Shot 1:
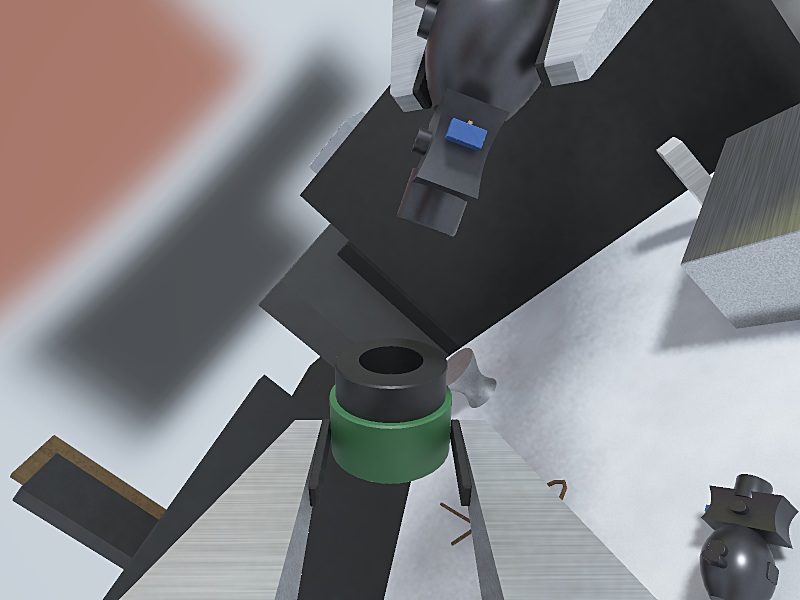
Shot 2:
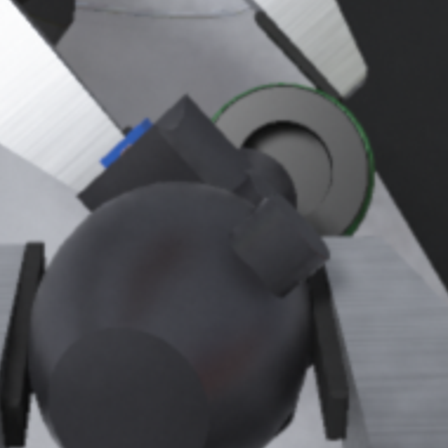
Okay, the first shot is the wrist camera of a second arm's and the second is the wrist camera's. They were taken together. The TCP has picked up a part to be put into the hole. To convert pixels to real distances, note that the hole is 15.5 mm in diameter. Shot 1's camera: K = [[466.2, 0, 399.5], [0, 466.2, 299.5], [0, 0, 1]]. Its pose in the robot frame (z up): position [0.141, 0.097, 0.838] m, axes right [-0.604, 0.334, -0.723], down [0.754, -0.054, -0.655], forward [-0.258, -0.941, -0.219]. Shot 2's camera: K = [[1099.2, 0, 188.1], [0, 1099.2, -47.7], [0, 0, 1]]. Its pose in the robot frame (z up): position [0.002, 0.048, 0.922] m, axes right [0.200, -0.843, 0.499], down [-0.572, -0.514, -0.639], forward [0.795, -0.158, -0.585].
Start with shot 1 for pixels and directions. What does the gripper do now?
Swing the part's back end 18° left and 10° towards the camera, pivoting on its tip. Shift the part 7.3 mm left and 1.2 mm towards the camera. Then slide it straight in.
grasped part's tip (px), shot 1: (425, 226)
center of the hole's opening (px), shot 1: (391, 359)
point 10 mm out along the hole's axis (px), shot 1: (391, 320)
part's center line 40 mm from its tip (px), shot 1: (490, 43)
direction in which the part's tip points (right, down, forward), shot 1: [-0.33, 0.93, 0.14]
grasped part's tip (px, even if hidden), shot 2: (245, 197)
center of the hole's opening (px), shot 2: (283, 169)
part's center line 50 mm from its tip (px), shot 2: (146, 375)
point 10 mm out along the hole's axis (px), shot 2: (283, 165)
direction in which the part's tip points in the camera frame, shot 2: [0.22, -0.09, 0.97]
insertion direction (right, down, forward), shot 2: [0.09, 0.25, 0.96]
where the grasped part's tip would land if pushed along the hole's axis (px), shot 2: (253, 205)
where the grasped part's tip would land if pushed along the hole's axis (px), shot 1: (421, 357)
